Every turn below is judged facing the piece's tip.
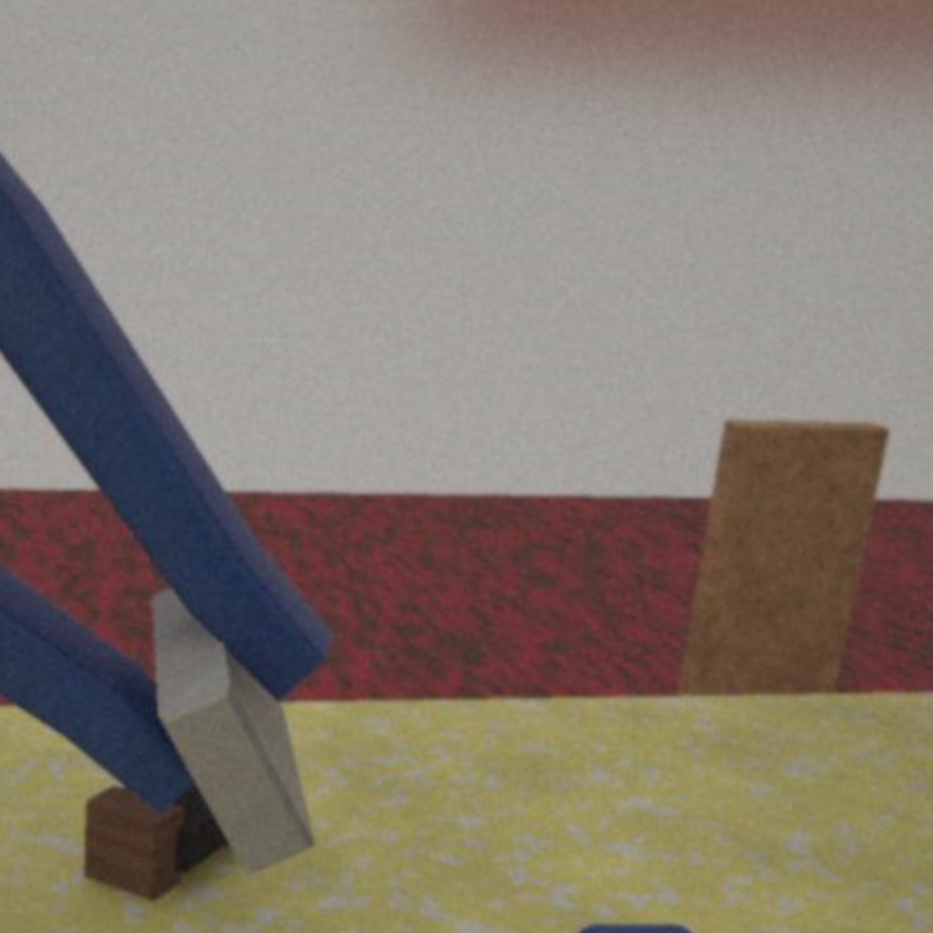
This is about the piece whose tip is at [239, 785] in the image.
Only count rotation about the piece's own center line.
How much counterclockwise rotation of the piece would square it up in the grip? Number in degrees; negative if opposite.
21
